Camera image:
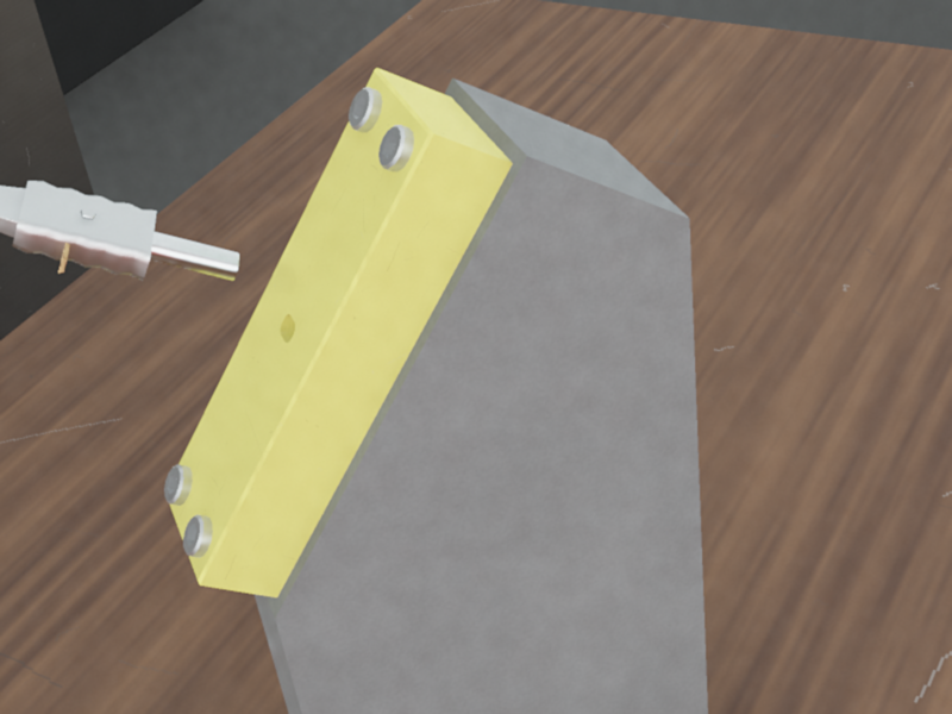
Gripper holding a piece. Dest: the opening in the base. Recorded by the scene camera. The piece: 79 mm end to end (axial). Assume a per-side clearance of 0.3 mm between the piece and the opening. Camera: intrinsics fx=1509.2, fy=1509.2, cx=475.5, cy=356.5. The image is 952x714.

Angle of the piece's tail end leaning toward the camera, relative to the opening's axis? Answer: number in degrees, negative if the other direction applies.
-16
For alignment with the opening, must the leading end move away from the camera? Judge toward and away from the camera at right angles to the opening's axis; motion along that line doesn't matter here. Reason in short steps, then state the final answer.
Leading end at [236, 266], opening at [287, 328]
Gap along the axis ≈ 13.9 mm
Pushed straight in, it lands at [316, 290]
Its miss has a component of 16.9 px toward the camera
Scale that way ≈ 2.88 px/mm
Offset = 16.9 / 2.88 = 5.9 mm
Final answer: Yes
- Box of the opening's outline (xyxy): [280, 314, 295, 343]
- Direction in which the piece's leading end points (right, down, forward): [0.93, 0.22, 0.30]
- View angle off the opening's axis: 64°
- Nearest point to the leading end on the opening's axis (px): [208, 306]
